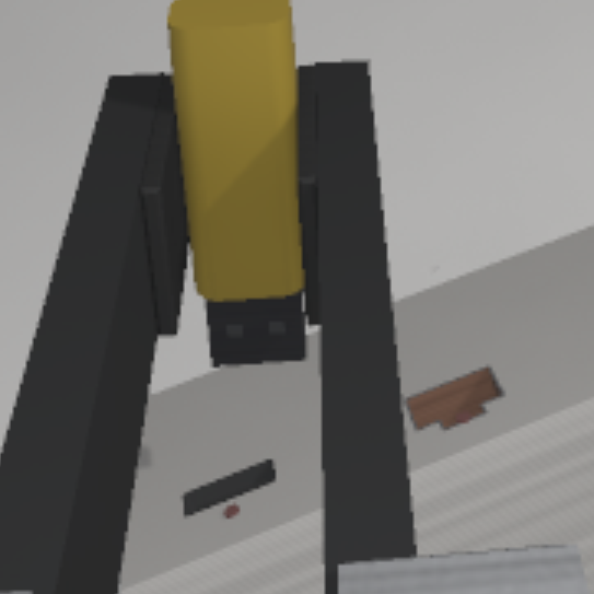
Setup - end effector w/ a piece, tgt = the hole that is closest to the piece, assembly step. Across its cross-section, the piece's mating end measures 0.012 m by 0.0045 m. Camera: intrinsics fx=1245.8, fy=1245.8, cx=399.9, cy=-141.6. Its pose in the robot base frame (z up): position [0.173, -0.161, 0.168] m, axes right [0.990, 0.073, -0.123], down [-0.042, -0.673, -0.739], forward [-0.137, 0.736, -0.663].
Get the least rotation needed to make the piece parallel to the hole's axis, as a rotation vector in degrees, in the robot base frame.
[-8, -14, 6]
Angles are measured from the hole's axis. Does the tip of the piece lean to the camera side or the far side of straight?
It leans to the far side, by 14.4°.
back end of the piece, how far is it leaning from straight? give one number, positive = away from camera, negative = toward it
-14.4°
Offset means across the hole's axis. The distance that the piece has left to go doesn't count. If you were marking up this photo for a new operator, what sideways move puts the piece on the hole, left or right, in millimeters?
Left, 9.2 mm
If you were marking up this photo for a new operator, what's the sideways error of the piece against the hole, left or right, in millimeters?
Right, 9.2 mm
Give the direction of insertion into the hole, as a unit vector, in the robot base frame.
[0.21, -0.49, -0.84]
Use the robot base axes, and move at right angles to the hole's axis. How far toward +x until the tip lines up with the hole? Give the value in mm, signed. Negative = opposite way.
-10.8
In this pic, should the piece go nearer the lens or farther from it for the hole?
Farther
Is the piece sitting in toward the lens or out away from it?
in
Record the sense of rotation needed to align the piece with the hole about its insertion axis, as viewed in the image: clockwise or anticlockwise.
anticlockwise
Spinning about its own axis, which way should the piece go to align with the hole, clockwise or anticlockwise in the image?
It should go anticlockwise.
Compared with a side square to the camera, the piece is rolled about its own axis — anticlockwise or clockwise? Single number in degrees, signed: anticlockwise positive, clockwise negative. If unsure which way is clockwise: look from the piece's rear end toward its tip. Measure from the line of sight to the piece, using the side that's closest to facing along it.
-5.4
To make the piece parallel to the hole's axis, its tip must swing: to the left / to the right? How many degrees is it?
Right, 10.1 degrees
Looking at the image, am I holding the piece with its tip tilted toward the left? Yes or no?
Yes
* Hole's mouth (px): (229, 487)
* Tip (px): (259, 352)
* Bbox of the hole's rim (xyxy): [182, 457, 276, 518]
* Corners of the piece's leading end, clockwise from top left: (213, 343), (306, 336), (306, 361), (211, 368)
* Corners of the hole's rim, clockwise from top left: (182, 493), (272, 457), (276, 480), (183, 518)
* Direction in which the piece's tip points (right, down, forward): [0.03, 0.94, 0.35]
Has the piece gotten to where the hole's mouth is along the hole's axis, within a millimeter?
No
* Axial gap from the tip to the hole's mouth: 19.7 mm
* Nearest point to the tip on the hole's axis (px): (184, 358)
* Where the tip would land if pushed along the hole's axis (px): (303, 484)
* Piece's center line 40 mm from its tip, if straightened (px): (164, 67)
